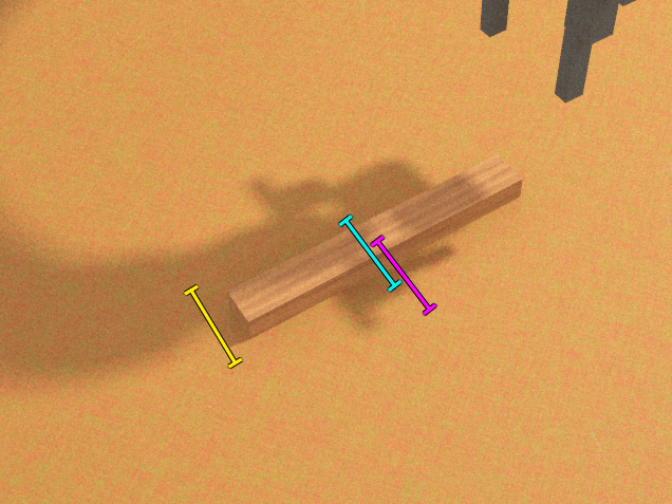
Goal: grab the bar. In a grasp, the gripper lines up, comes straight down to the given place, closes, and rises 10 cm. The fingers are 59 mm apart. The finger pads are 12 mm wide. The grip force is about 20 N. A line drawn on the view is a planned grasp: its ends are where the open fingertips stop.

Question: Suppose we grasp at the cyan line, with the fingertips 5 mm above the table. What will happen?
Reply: It's held firmly, and lifts cleanly.
